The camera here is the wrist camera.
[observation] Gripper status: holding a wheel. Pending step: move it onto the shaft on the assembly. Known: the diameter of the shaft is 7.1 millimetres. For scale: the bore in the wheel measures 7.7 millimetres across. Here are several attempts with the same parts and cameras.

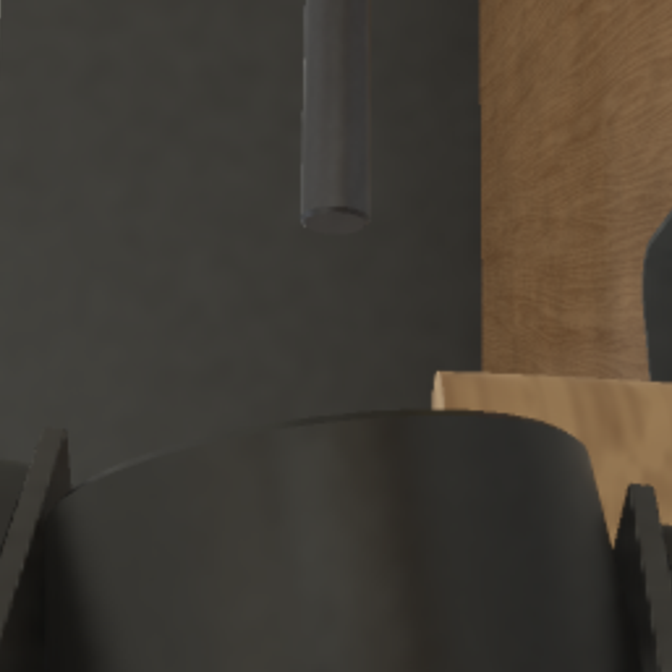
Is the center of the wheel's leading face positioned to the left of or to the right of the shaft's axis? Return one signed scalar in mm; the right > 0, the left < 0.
-1
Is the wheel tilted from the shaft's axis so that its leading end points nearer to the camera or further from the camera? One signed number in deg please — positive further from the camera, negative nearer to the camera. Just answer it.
4
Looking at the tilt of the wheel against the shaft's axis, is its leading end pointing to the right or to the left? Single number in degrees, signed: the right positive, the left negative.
-9
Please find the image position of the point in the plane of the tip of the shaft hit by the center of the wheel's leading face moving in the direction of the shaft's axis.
[321, 237]
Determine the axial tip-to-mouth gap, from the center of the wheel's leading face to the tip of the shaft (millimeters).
26

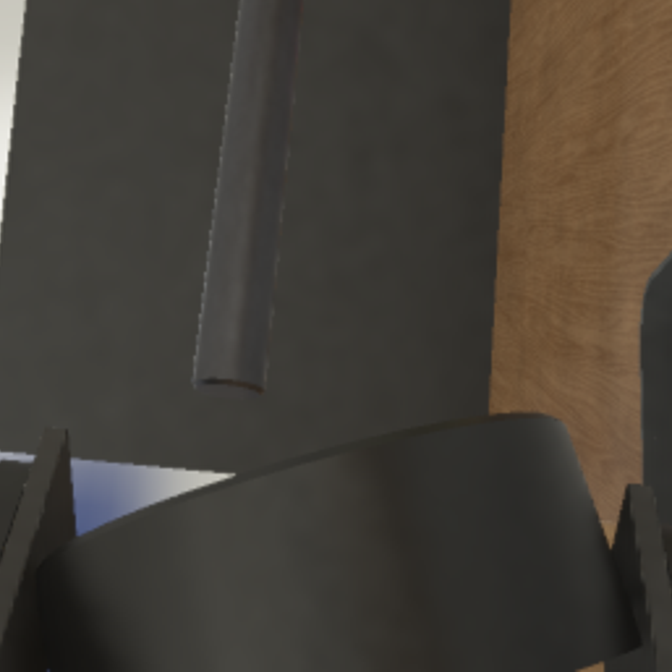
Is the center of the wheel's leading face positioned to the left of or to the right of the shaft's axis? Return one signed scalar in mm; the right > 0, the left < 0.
8
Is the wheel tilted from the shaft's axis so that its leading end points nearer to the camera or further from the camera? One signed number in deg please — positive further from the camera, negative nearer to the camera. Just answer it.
1
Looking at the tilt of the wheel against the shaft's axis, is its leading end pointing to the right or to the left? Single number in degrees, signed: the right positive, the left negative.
-21
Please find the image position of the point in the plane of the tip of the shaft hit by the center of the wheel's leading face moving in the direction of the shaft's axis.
[310, 403]
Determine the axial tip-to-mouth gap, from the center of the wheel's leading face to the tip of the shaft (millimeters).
9

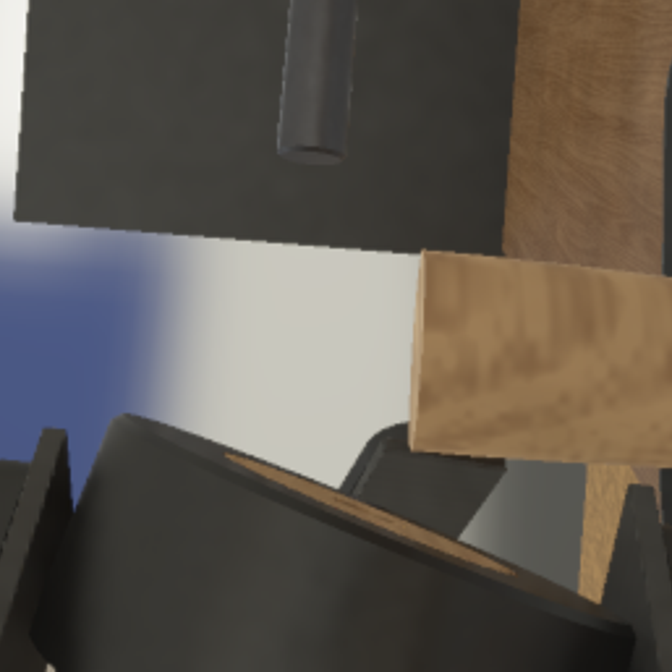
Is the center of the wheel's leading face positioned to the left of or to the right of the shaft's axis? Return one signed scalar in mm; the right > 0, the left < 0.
8
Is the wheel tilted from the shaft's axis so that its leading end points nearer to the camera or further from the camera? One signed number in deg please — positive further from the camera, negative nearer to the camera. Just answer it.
-1
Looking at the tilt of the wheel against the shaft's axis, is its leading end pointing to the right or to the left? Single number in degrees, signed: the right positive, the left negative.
16
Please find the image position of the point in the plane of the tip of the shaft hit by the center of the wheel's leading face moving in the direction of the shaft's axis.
[390, 163]
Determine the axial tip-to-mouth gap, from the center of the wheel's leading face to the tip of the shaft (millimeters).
33

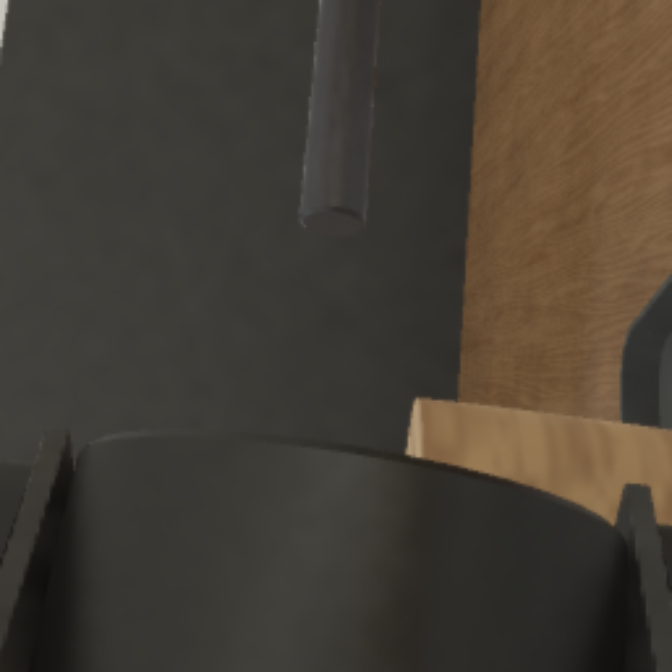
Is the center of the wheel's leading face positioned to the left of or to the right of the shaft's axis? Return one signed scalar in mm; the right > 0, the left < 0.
3
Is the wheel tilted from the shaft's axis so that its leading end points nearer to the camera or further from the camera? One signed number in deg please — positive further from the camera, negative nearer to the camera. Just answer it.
-4
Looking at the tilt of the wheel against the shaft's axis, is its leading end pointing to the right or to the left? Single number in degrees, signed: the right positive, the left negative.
4
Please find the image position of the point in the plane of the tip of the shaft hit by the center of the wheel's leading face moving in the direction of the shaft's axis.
[363, 225]
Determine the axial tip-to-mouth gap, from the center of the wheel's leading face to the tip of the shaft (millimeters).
28

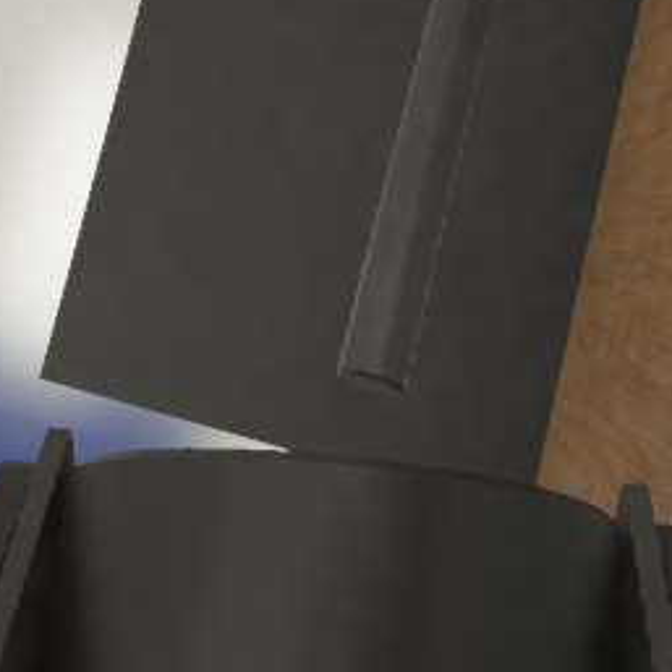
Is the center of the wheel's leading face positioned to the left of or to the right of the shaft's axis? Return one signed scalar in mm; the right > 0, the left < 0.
0
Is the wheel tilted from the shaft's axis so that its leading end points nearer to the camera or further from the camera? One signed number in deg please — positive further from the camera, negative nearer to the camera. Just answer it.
1
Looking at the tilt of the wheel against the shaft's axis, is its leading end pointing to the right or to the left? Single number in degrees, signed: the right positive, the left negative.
-10
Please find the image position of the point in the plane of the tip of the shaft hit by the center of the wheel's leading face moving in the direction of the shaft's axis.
[369, 377]
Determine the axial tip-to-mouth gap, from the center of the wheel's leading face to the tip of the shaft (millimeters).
12

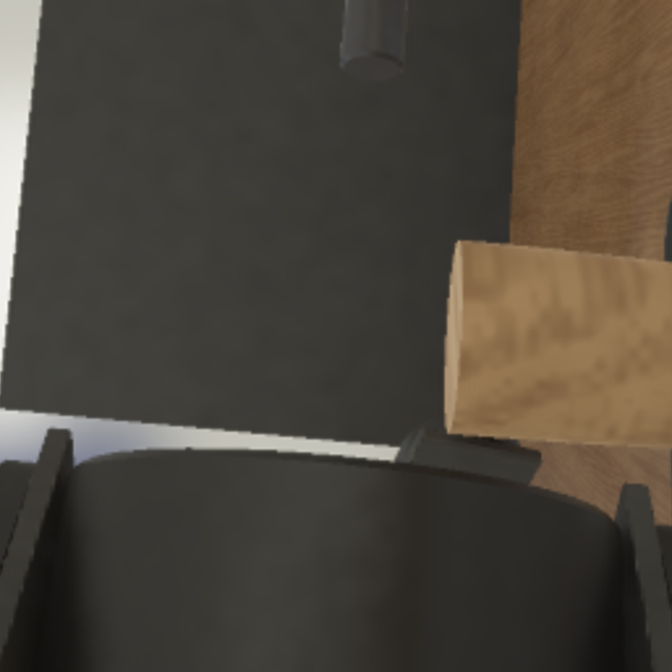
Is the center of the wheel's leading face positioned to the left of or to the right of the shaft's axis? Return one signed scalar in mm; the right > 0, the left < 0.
0
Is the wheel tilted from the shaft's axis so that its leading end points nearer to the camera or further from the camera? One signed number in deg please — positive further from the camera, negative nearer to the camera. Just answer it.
0
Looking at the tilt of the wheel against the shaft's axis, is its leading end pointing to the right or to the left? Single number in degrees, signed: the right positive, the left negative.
0
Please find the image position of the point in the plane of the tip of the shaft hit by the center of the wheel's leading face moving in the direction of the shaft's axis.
[370, 61]
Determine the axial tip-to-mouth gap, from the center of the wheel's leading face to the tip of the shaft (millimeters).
46

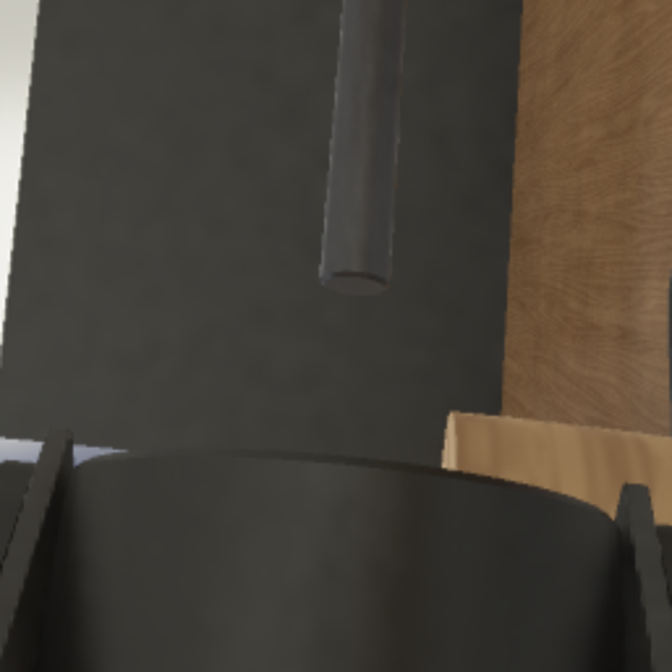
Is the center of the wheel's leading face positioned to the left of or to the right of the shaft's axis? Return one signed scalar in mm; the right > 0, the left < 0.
0
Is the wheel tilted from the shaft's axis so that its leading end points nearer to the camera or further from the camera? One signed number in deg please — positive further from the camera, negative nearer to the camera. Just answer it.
0
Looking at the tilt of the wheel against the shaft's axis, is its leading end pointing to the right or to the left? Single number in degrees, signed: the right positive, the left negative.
0
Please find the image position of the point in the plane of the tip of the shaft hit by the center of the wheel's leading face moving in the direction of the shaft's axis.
[354, 286]
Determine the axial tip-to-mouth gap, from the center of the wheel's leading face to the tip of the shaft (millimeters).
21

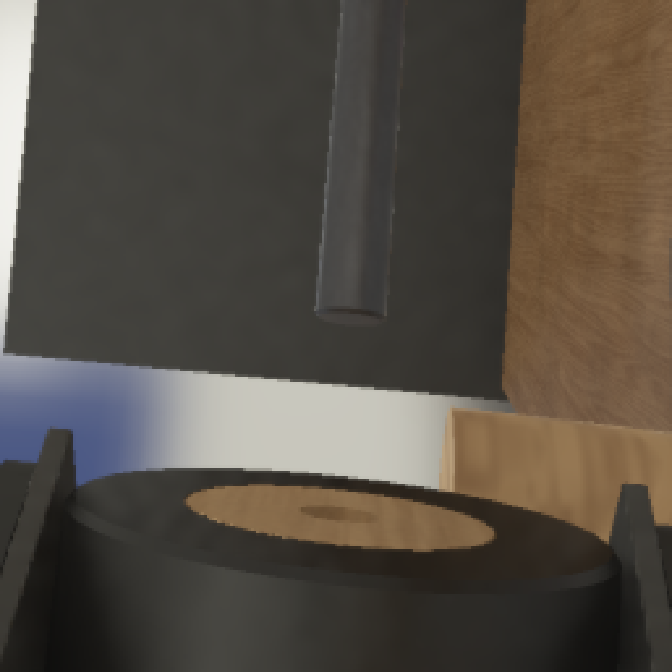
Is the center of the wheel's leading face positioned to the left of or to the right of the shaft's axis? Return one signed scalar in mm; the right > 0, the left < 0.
0
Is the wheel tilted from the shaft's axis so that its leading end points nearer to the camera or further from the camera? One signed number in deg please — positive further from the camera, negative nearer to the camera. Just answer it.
-13
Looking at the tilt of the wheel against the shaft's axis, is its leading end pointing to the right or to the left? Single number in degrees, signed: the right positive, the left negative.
0
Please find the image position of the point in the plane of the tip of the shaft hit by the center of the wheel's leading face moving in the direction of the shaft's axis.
[353, 317]
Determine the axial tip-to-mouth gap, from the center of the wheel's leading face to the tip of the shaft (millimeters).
18
